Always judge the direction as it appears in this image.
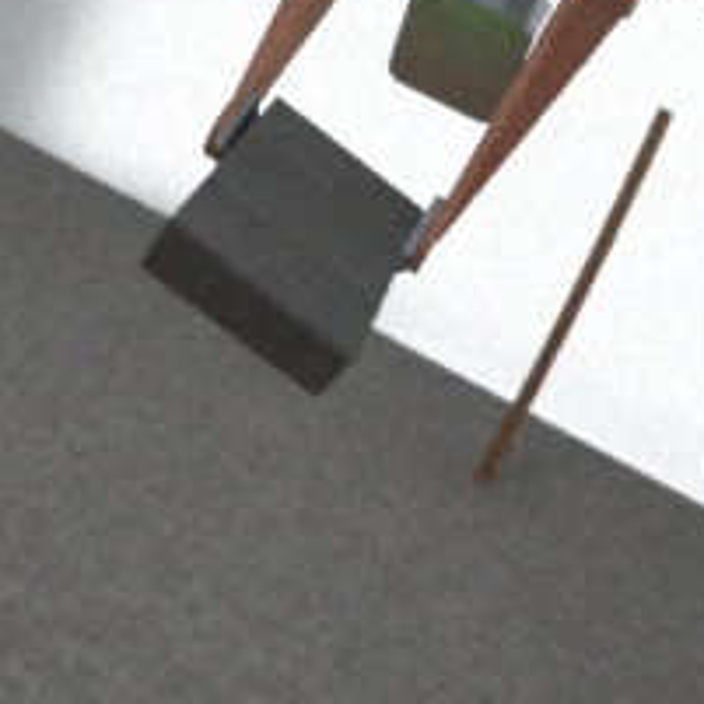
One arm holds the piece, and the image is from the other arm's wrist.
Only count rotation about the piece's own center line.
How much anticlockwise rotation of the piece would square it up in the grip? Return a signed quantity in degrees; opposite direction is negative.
14

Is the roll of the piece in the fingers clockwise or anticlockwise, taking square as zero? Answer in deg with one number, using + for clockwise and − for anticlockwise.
14
